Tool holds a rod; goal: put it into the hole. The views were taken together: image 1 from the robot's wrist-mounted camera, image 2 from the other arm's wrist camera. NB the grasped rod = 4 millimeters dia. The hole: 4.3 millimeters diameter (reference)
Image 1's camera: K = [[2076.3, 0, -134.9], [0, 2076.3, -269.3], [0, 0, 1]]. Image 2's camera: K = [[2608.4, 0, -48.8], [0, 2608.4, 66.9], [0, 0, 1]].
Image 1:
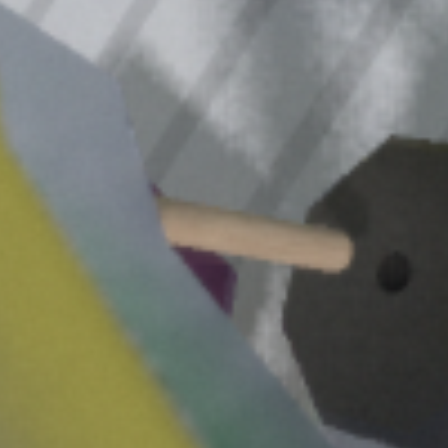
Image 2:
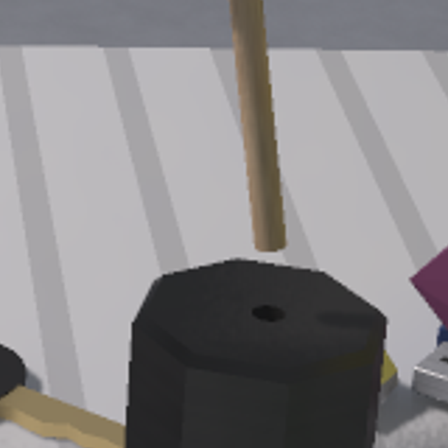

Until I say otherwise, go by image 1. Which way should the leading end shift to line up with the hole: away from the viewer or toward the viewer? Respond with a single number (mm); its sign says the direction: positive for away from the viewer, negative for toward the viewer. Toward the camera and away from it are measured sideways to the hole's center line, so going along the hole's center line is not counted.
0.4
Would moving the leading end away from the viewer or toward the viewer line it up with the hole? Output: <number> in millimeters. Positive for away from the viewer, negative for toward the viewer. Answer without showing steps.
0.4
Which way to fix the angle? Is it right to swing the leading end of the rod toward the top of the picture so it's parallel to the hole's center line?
no
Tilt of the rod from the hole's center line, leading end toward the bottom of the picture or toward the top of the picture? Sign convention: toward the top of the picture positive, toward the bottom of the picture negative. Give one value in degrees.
8
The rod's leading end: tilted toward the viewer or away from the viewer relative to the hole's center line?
away
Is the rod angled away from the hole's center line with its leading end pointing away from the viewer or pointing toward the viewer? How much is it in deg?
away, 7°
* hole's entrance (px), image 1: [394, 273]
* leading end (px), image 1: [334, 250]
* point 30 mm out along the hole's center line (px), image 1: [187, 187]
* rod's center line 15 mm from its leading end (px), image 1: [237, 233]
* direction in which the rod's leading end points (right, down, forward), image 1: [0.75, 0.26, 0.61]
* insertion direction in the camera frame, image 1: [0.77, 0.40, 0.49]
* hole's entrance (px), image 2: [268, 313]
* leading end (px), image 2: [270, 246]
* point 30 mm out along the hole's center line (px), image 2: [287, 94]
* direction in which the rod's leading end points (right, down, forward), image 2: [0.13, 0.95, 0.30]
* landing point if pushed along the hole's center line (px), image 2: [264, 313]
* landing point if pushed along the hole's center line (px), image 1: [396, 276]
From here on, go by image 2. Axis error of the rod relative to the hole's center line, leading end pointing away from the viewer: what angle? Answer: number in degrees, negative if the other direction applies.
-3
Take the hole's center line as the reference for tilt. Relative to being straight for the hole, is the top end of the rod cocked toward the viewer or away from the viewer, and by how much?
Away from the viewer, 3°
